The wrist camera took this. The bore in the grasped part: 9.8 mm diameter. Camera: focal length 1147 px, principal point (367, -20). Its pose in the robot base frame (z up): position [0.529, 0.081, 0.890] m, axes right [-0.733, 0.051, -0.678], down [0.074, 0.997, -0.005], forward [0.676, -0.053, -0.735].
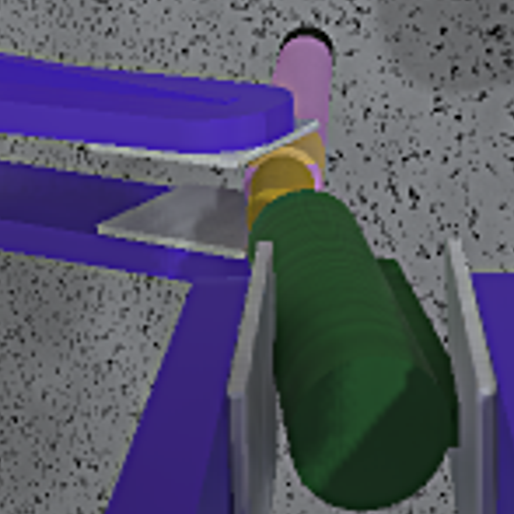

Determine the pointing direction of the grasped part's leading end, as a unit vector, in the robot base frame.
[0.78, -0.20, -0.59]
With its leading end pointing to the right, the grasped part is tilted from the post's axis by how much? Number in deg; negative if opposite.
-9
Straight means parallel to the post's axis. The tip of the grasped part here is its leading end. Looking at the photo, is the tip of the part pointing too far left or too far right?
It's pointing too far left.
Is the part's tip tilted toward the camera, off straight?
No.
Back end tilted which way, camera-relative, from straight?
Toward the camera.
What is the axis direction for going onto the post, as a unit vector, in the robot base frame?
[0.66, -0.21, -0.72]
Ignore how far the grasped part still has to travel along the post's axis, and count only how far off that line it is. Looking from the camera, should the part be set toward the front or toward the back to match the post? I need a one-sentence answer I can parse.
It should be set toward the back.
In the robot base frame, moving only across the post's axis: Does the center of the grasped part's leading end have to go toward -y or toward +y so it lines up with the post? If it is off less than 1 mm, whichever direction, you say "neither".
+y
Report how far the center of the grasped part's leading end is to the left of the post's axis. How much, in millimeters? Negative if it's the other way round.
-4
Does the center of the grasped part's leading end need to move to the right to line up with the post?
No
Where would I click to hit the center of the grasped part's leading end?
(304, 243)
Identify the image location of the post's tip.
(272, 242)
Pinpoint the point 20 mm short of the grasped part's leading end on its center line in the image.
(329, 314)
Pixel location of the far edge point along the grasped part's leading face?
(296, 297)
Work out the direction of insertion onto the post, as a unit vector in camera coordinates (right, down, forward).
[-0.01, -0.16, 0.99]
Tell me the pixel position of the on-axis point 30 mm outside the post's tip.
(252, 354)
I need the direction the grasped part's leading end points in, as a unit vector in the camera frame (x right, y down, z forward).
[-0.18, -0.14, 0.97]
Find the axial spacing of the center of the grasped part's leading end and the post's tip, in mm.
11
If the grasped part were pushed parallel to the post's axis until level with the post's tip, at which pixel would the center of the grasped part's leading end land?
(307, 209)
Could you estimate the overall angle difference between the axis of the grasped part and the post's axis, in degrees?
10
